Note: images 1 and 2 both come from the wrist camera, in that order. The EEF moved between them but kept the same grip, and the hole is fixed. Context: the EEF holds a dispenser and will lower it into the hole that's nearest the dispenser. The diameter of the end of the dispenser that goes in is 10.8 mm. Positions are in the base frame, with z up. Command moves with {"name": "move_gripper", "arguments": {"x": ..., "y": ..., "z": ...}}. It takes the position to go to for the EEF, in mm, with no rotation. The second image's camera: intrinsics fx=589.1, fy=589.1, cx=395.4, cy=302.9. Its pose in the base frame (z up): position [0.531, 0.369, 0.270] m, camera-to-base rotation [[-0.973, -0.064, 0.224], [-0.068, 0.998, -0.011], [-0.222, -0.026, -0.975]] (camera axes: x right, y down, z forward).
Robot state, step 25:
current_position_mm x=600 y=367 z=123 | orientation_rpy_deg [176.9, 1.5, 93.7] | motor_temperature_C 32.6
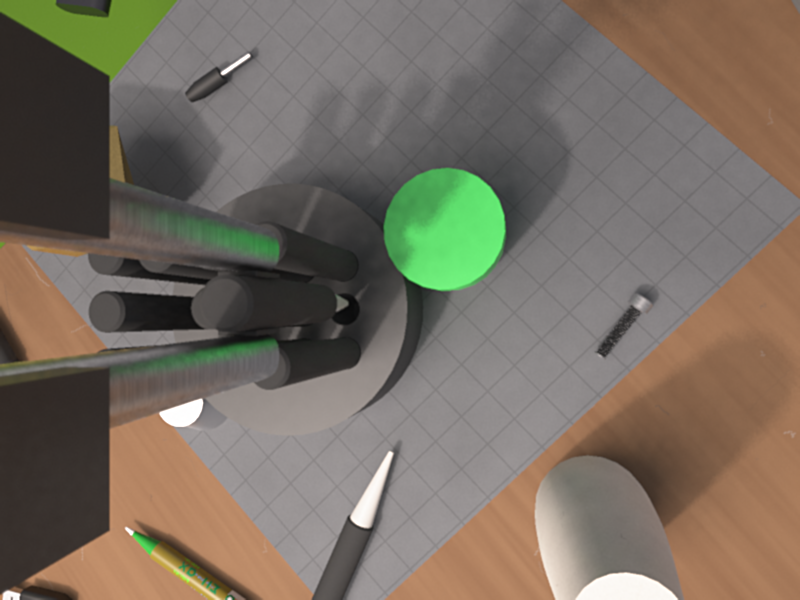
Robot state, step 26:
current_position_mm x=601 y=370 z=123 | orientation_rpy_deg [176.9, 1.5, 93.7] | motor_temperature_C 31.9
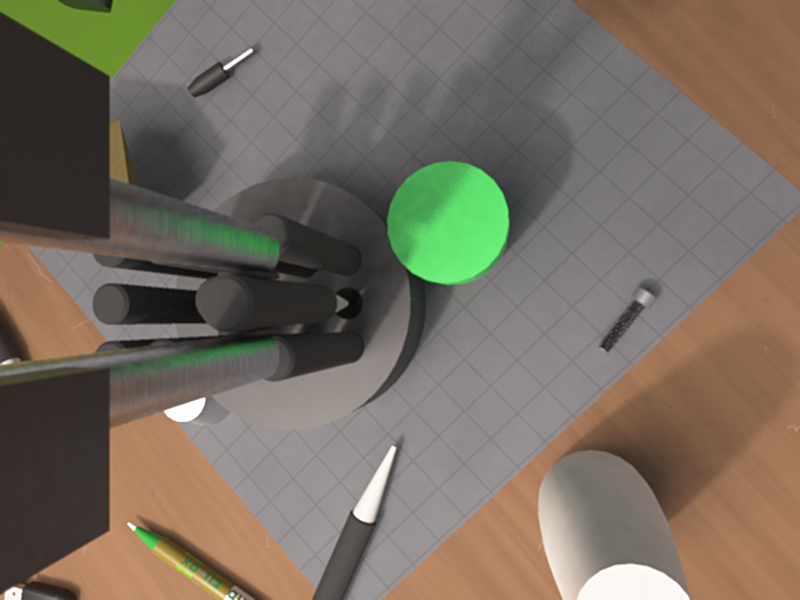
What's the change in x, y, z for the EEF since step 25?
x=1 y=3 z=0
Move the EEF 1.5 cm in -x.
{"name": "move_gripper", "arguments": {"x": 586, "y": 370, "z": 123}}
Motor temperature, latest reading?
31.9 C
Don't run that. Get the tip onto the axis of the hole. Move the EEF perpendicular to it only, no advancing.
{"name": "move_gripper", "arguments": {"x": 601, "y": 370, "z": 123}}
